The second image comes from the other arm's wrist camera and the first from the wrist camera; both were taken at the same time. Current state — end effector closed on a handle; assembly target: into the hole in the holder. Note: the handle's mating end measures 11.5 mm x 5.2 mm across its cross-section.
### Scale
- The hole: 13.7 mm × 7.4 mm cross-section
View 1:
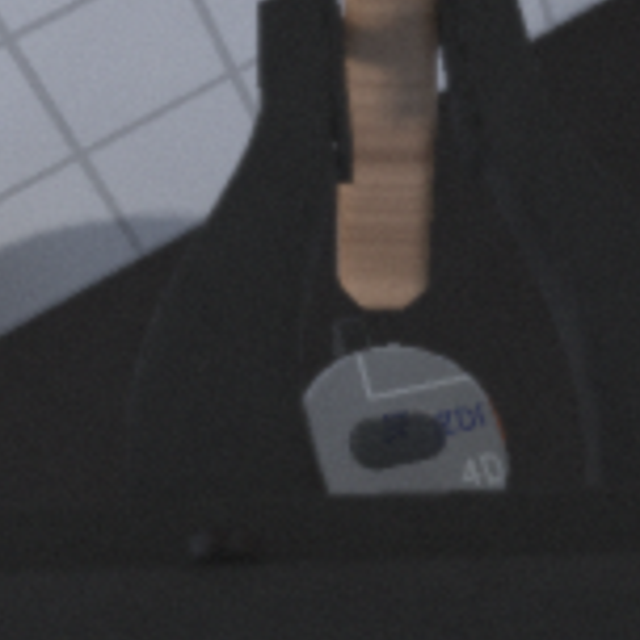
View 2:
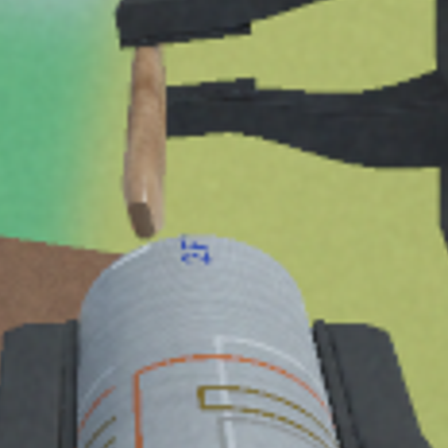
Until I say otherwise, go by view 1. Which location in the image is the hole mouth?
(397, 438)

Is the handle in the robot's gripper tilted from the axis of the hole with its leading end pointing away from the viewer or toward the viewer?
Away

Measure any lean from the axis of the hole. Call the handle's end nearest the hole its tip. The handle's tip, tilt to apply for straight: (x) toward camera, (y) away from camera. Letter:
x

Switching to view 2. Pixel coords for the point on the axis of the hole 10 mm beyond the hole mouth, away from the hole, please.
(187, 269)

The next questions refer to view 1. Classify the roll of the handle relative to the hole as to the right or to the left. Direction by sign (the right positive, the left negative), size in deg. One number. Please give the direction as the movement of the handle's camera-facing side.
-12

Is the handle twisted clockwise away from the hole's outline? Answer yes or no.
Yes

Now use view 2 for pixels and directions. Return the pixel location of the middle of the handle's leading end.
(142, 220)

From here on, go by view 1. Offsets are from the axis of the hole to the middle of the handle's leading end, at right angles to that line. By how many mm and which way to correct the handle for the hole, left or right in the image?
1 mm right

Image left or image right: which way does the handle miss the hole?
Image left

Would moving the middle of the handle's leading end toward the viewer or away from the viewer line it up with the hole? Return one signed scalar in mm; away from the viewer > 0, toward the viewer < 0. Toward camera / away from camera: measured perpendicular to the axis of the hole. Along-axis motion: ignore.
-6

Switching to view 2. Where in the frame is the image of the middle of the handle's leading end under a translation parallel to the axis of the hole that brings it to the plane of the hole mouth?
(147, 320)

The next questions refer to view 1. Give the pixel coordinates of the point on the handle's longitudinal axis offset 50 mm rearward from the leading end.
(389, 21)

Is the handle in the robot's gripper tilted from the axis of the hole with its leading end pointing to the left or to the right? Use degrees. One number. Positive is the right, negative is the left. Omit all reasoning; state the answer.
-3

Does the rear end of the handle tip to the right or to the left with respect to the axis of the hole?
Right

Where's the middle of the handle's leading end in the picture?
(383, 297)

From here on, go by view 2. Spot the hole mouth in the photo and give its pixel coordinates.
(192, 319)

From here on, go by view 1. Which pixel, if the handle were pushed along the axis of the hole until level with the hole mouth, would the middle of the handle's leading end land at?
(388, 398)
